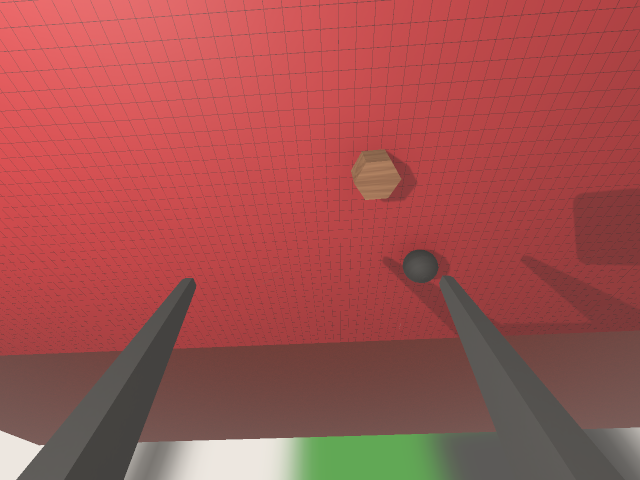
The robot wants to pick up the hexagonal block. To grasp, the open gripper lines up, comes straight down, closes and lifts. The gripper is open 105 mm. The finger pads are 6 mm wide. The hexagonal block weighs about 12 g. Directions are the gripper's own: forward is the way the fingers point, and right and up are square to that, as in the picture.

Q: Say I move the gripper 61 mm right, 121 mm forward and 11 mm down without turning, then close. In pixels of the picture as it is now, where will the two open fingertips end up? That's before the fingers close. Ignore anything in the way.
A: [327, 178] and [455, 177]

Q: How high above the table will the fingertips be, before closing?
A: 10 mm

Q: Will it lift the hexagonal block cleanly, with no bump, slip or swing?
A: Yes

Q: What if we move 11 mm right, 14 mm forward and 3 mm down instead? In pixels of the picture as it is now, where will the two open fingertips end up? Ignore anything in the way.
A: [231, 263] and [451, 261]
